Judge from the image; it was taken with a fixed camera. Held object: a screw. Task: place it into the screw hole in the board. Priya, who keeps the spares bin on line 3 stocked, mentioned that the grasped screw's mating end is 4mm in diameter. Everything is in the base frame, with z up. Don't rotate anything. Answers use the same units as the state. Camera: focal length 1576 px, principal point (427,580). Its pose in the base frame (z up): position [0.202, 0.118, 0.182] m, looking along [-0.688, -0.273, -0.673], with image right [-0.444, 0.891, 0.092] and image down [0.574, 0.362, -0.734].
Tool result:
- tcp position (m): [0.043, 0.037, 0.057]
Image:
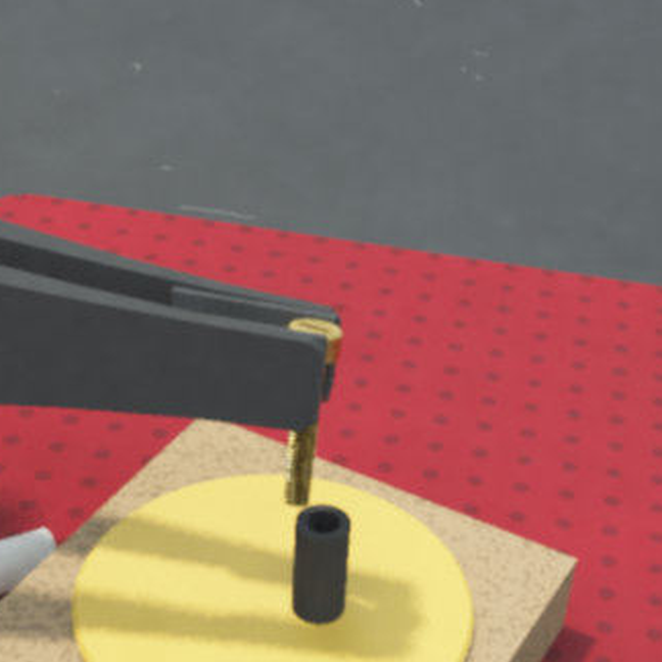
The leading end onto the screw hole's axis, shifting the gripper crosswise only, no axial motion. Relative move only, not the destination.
[-0.001, 0.004, 0.000]
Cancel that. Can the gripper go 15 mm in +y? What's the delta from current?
[0.000, 0.015, 0.000]
